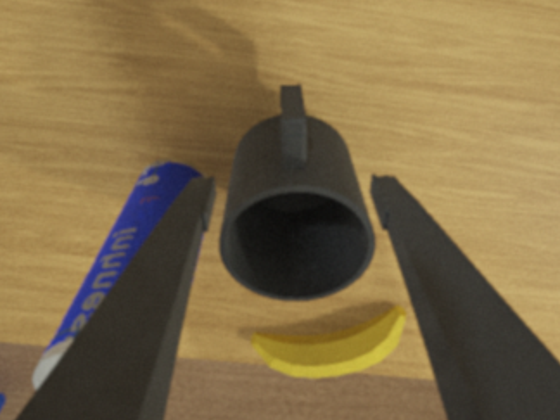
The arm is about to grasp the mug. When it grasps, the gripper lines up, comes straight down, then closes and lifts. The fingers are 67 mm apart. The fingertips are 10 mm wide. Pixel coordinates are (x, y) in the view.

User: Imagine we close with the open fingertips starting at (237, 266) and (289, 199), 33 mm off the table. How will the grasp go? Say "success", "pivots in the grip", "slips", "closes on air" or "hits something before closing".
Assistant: success
